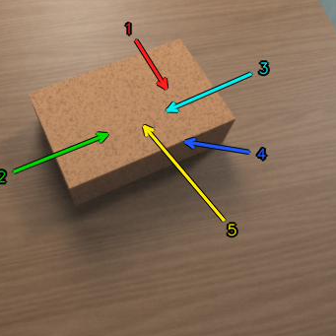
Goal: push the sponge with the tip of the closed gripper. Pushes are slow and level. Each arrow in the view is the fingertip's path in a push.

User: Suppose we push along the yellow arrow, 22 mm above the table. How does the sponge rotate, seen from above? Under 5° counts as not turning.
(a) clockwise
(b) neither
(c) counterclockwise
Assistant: b
